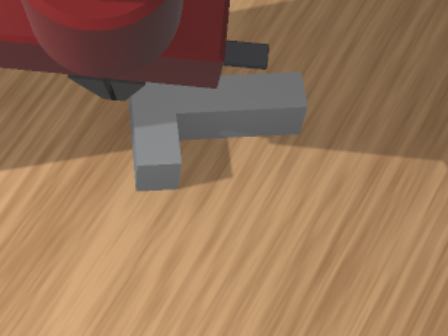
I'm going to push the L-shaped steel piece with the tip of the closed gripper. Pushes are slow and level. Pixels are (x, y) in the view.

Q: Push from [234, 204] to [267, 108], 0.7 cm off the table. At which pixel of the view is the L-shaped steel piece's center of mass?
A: [201, 118]

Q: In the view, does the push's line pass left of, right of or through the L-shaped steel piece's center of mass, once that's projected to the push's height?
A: Right of it

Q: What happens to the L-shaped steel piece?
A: It slides, and turns counterclockwise by about 20° (seen from above).
